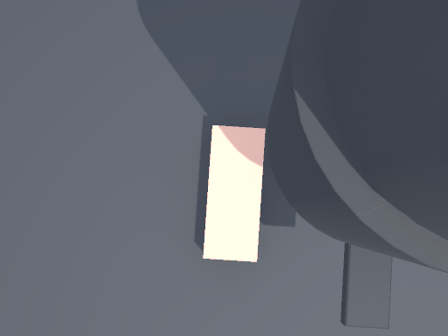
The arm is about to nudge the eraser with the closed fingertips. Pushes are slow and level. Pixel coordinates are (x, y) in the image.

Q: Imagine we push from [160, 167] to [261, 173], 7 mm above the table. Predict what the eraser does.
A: It slides, and turns clockwise by about 40° (seen from above).
